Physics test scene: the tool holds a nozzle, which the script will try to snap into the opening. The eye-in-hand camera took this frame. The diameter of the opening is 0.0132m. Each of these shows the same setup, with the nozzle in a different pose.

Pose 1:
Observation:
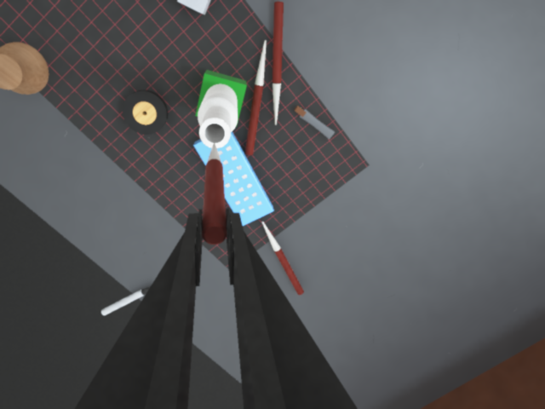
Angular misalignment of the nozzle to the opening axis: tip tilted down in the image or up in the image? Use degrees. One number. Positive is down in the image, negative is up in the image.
0
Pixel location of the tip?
[214, 144]
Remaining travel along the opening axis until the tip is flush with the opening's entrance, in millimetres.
Can't tell exactly from nearly end-on: roughly 0 to 25 mm. A side view would settle it.

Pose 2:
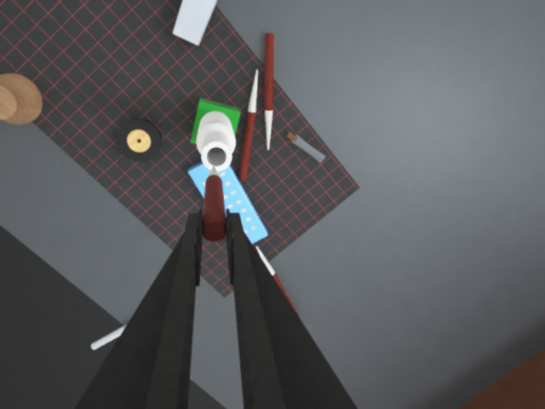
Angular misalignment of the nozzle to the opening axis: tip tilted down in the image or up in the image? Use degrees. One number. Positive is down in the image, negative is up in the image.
+3
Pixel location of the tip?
[213, 167]
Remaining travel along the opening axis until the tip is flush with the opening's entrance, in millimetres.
Can't tell exactly from nearly end-on: roughly 0 to 25 mm. A side view would settle it.

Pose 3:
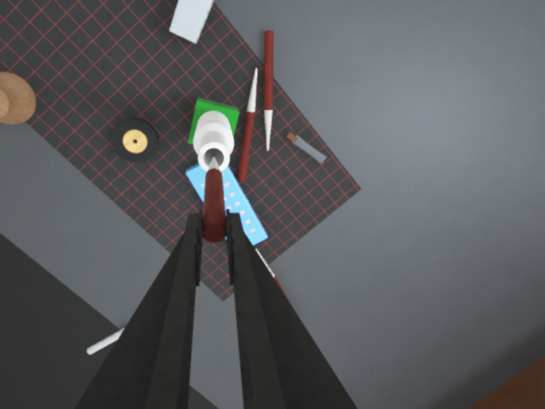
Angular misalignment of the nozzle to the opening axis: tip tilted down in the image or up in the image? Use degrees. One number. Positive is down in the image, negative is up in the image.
0
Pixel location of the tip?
[213, 158]
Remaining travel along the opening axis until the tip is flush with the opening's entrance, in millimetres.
Can't tell exactly from nearly end-on: roughly 0 to 14 mm. A side view would settle it.
